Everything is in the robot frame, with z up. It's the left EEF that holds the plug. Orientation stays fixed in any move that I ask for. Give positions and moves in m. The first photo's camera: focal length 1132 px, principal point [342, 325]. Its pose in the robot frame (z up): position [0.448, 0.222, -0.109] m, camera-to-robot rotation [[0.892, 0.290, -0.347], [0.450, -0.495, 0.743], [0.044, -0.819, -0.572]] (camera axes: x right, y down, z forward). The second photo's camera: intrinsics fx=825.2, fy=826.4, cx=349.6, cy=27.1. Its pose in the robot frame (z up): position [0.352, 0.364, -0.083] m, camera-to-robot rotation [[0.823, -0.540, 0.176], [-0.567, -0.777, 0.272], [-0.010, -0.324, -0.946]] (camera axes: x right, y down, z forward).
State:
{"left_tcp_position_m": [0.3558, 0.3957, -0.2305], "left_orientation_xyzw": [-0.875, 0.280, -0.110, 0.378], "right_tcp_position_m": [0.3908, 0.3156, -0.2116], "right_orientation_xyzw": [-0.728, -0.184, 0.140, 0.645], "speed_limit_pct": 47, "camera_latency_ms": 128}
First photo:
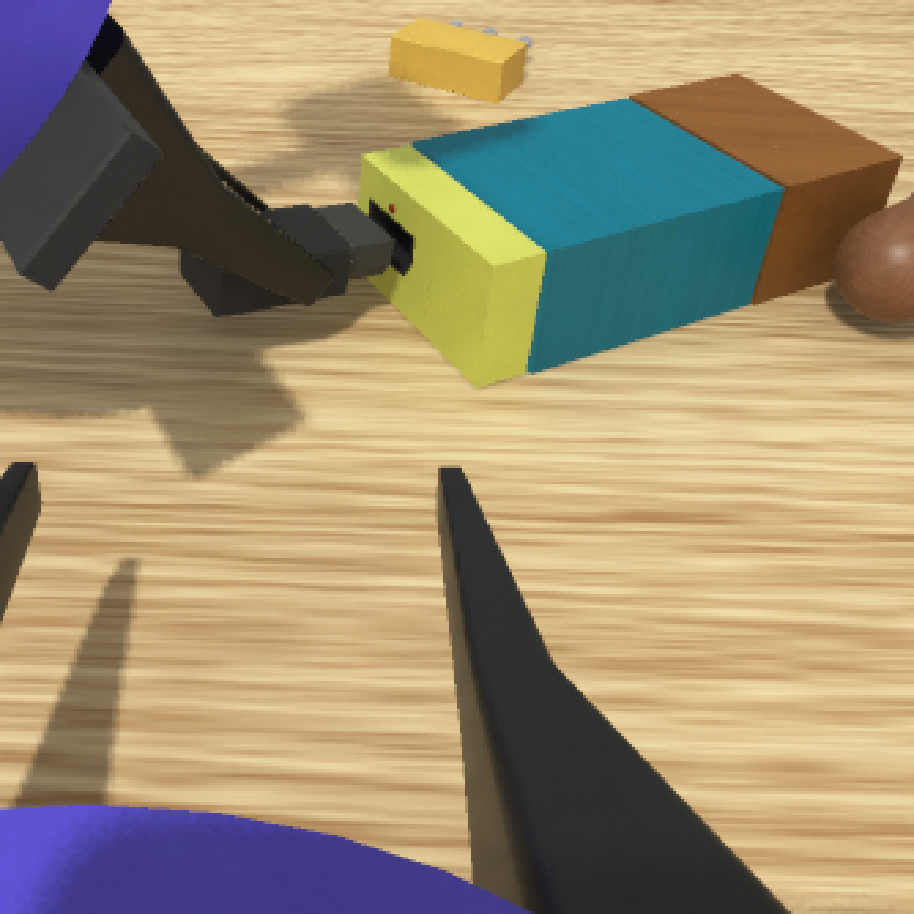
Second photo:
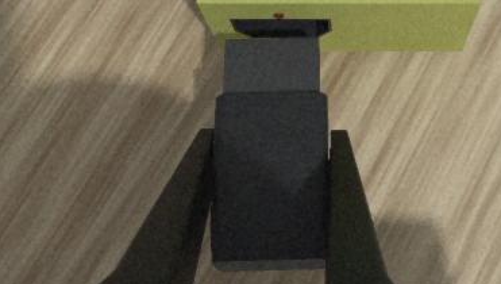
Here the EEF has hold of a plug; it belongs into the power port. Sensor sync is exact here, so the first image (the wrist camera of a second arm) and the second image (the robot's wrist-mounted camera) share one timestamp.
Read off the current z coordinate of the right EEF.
-0.2116

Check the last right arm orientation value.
[-0.728, -0.184, 0.140, 0.645]
